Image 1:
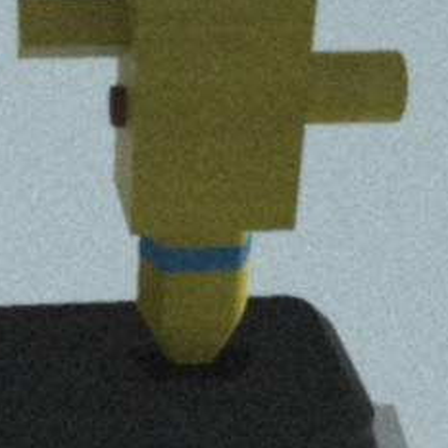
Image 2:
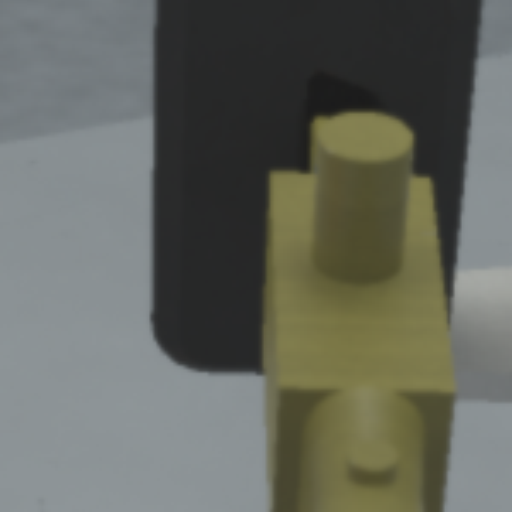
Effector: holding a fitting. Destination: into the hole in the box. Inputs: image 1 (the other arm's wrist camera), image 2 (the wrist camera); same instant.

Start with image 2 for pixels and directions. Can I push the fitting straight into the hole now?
Yes. It's lined up and straight, so slide it straight in.
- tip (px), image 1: [192, 357]
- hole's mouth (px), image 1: [193, 361]
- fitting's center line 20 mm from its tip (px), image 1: [205, 144]
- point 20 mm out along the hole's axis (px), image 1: [206, 146]
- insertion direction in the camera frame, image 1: [-0.03, 0.88, 0.48]
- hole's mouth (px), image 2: [340, 144]
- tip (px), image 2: [336, 146]
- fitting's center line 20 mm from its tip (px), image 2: [347, 306]
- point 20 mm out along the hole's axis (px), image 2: [349, 303]
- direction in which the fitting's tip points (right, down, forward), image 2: [-0.04, -0.67, 0.74]
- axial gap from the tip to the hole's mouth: 0 mm
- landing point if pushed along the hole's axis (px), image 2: [336, 145]
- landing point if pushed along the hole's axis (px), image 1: [191, 359]
